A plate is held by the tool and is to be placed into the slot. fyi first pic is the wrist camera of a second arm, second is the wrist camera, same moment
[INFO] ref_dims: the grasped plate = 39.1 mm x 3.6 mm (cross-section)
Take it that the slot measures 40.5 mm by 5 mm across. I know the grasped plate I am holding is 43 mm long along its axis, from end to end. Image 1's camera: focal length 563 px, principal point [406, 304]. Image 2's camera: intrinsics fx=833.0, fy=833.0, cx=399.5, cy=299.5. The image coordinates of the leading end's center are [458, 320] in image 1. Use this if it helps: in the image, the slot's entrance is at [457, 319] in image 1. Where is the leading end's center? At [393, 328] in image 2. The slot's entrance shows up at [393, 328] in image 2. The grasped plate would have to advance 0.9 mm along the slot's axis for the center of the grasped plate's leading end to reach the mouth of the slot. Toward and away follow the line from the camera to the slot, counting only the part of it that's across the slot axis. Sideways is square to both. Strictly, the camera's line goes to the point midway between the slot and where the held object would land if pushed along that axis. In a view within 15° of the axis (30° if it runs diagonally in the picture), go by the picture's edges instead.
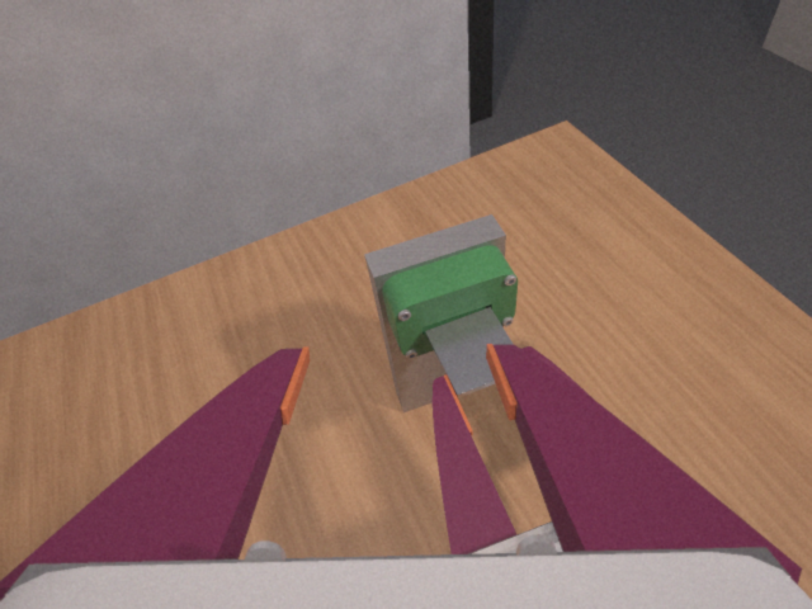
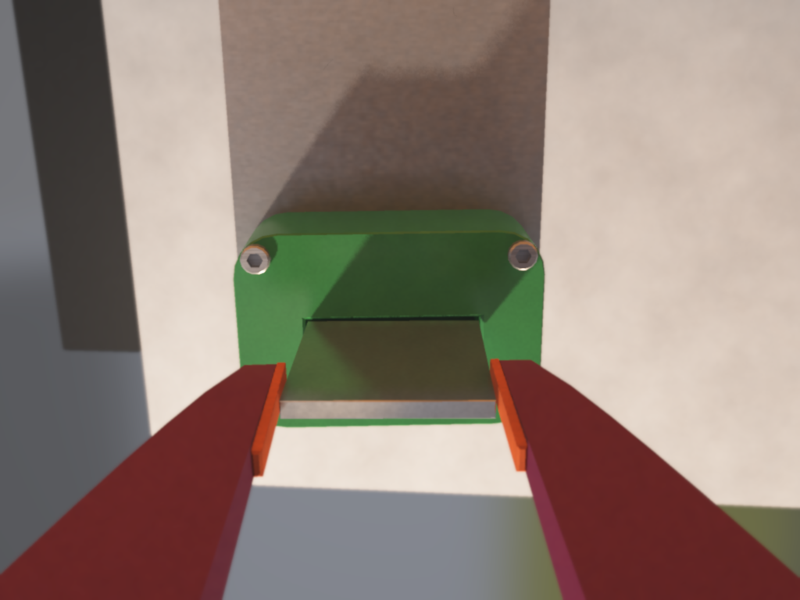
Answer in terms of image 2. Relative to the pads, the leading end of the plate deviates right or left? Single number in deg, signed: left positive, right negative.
-2.1
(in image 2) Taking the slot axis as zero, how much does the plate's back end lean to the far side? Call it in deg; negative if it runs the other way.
-0.1
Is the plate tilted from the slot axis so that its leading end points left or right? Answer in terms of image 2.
right
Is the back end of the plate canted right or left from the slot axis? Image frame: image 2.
left
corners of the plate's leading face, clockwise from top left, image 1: [425, 331], [490, 306], [490, 310], [425, 334]
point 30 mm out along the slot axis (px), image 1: [479, 361]
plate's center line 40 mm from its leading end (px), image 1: [490, 377]
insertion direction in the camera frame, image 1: [-0.32, -0.72, 0.62]
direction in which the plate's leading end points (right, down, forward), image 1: [-0.35, -0.71, 0.61]
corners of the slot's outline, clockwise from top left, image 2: [305, 320], [481, 317], [480, 337], [306, 340]
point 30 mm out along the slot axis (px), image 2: [395, 380]
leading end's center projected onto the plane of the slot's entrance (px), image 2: [393, 326]
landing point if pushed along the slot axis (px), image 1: [457, 319]
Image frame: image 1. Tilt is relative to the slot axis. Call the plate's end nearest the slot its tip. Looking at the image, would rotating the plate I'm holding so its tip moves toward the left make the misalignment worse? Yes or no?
Yes
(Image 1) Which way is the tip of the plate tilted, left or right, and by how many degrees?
Left, 2.0 degrees
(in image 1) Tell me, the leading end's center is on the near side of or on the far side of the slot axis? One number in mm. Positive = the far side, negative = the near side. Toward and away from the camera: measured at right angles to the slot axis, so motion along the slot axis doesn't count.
0.5
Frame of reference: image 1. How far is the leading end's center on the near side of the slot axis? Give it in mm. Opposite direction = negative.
-0.5
